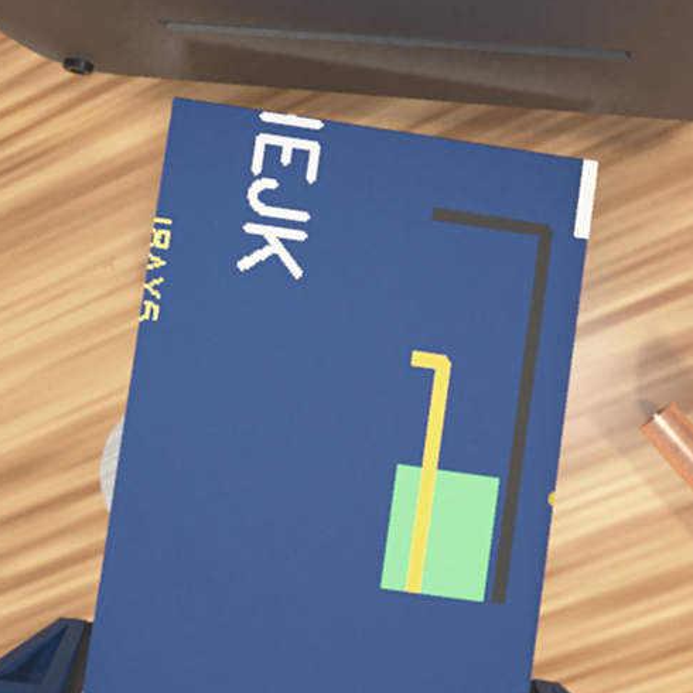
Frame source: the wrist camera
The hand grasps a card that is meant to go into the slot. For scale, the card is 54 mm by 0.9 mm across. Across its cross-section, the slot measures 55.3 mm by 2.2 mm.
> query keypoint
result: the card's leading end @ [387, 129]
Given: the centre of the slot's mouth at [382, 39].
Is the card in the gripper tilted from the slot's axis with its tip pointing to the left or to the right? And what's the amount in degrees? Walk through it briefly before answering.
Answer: Tip at [387, 129]
50 mm back along its center line: [331, 527]
If it were straight, that would be at [331, 527]
The difference has a component of 0.0 px to the right
At about 8.14 px/mm, that's 0.0 / 8.14 = 0.0 mm
Its tail end leans asin(0.0 / 50) = 0° that way
Answer: 0°
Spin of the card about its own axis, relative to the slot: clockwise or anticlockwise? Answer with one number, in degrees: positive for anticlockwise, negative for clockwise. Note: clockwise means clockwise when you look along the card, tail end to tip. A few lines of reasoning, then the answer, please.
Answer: Across its tip, its midline runs from [184, 98] to [586, 159]
Matched to the slot, that would run from [196, 112] to [596, 148]
So it's rolled about 17° clockwise
Answer: -17
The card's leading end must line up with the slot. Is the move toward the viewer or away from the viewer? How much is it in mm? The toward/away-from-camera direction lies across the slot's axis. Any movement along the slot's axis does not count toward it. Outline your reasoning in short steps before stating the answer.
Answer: Tip at [387, 129], slot at [382, 39]
Gap along the axis ≈ 8.7 mm
Pushed straight in, it lands at [396, 62]
Its miss has a component of 21.0 px away from the viewer
Scale that way ≈ 2.41 px/mm
Offset = 21.0 / 2.41 = 8.7 mm
Answer: 8.7 mm toward
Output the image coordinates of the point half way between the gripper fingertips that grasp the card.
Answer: [308, 670]
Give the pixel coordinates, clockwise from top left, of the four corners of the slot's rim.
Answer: [163, 21], [623, 52], [622, 58], [169, 27]
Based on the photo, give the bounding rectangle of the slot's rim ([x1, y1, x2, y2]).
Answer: [163, 21, 623, 58]
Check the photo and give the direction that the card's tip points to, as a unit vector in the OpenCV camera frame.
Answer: [0.14, -0.99, 0.06]
